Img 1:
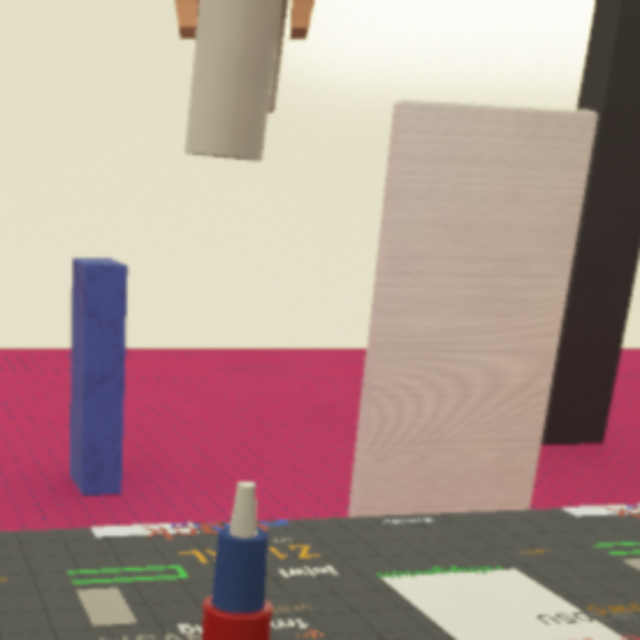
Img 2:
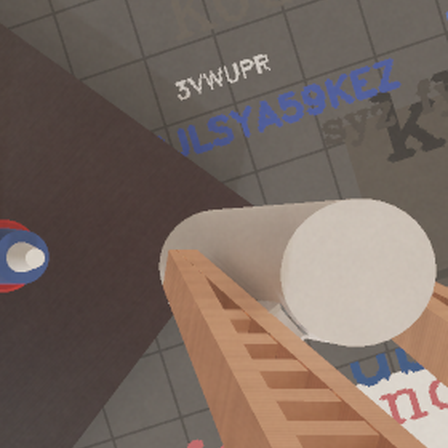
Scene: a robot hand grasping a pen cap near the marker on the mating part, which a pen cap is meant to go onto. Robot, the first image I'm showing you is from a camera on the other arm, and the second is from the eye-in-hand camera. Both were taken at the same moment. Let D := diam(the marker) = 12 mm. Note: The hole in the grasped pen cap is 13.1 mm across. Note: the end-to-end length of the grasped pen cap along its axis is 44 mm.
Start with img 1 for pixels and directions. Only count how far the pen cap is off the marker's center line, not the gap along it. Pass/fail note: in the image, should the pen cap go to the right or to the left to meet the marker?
To the right
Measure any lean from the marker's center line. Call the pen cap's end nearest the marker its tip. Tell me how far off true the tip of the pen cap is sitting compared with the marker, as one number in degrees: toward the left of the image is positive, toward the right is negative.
3°
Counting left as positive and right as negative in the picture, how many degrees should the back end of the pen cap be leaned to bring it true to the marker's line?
3°
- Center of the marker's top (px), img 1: (246, 484)
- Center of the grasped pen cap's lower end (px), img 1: (223, 157)
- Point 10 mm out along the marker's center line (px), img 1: (249, 438)
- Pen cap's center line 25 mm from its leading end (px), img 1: (239, 12)
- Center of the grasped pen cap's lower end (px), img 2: (215, 264)
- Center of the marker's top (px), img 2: (35, 258)
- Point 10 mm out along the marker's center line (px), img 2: (48, 258)
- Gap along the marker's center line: 65 mm
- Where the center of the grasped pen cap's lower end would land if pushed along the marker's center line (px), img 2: (82, 257)
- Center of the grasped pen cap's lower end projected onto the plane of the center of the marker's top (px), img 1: (204, 481)
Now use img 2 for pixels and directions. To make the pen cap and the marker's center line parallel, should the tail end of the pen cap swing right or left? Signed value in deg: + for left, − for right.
-3
